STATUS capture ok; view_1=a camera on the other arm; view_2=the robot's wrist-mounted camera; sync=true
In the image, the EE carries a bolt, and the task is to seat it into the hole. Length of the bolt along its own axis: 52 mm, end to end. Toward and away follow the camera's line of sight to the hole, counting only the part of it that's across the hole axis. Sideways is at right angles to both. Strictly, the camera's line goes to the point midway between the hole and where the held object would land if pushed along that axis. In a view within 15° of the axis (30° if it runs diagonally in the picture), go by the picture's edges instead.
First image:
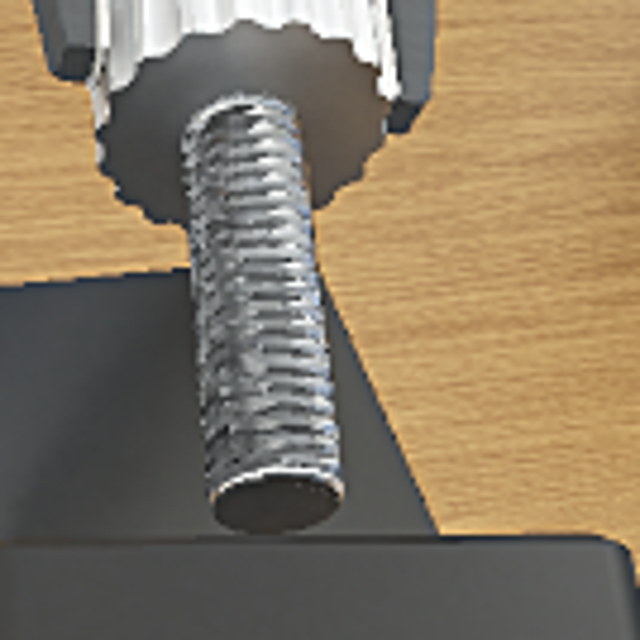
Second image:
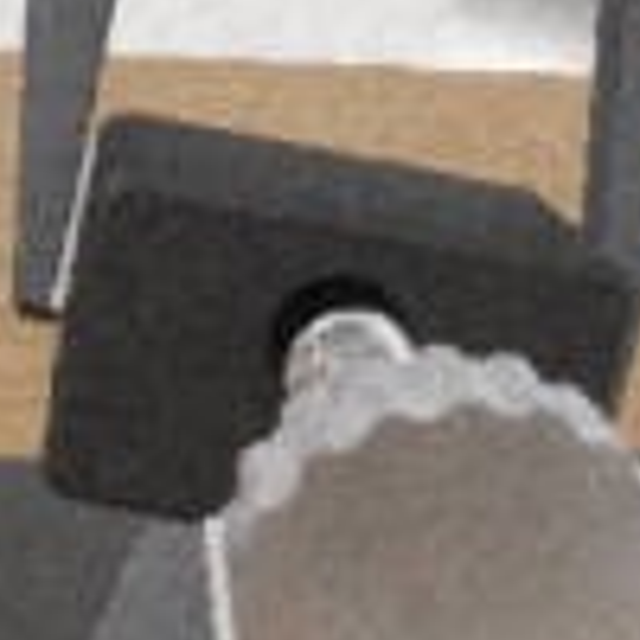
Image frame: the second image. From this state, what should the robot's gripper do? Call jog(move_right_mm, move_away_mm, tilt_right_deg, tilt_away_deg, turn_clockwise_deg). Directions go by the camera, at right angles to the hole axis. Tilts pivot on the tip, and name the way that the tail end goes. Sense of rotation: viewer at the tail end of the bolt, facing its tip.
jog(-0.1, -0.5, 0, 0, 0)
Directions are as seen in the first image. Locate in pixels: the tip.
[276, 507]
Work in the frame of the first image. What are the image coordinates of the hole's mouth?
[289, 592]
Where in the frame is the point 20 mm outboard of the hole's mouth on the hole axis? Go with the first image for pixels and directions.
[270, 388]
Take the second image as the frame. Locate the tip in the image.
[351, 374]
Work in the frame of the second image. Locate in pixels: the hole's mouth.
[337, 344]
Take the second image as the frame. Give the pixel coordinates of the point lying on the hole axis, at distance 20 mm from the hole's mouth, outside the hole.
[366, 412]
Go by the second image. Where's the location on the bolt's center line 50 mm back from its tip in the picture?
[456, 614]
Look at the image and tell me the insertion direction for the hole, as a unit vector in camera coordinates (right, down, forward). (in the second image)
[0.00, -0.33, 0.94]
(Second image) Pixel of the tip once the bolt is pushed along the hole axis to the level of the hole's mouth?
[340, 348]
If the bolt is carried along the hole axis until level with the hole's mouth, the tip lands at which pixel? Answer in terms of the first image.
[284, 593]
